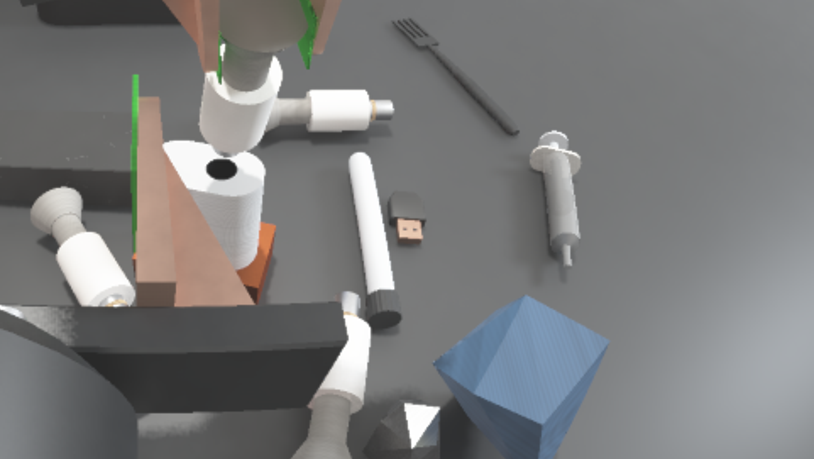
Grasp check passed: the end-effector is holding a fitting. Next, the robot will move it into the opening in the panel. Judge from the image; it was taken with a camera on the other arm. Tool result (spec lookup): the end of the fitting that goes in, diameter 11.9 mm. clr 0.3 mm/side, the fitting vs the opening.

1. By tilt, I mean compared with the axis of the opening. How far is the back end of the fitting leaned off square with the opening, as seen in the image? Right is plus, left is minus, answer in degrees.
6°
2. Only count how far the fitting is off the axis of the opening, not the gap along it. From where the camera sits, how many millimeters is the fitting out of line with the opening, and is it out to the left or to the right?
1.9 mm, to the right
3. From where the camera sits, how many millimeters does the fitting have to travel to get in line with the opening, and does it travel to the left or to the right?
1.9 mm, to the left
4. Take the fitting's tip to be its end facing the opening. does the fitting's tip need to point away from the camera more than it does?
no
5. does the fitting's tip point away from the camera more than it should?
yes
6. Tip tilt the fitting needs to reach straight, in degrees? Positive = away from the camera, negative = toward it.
-22°
